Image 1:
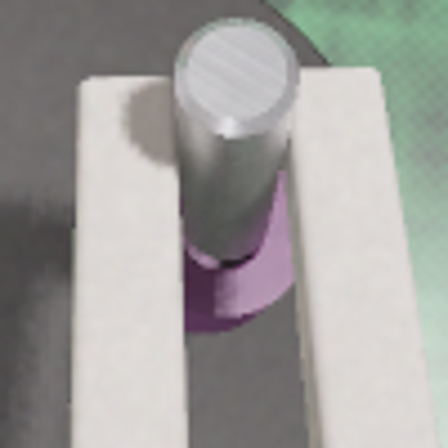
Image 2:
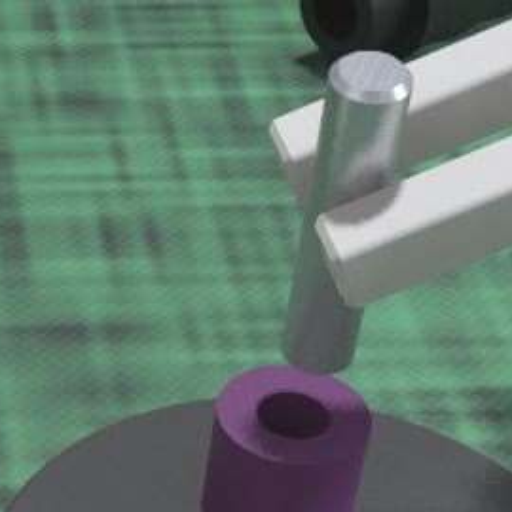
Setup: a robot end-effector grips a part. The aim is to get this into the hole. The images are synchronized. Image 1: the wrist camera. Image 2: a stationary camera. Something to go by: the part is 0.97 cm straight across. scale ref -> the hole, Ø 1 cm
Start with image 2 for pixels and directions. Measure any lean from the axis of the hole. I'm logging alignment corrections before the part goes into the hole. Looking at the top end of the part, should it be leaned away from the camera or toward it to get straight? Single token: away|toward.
away
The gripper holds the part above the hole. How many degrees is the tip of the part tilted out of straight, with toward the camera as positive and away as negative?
-7°
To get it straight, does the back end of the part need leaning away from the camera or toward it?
Away from the camera
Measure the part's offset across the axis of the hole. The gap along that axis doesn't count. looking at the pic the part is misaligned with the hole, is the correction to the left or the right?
to the left
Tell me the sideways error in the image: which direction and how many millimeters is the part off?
Right, 1.5 mm
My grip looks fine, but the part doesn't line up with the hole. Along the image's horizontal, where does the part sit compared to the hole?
To the right of it.
